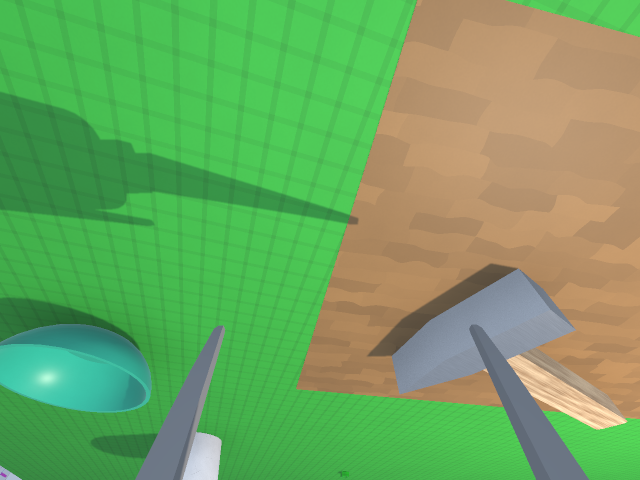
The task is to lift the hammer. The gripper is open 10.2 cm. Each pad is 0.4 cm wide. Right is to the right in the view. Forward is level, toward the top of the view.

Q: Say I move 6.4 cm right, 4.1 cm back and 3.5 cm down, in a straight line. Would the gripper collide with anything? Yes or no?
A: Yes
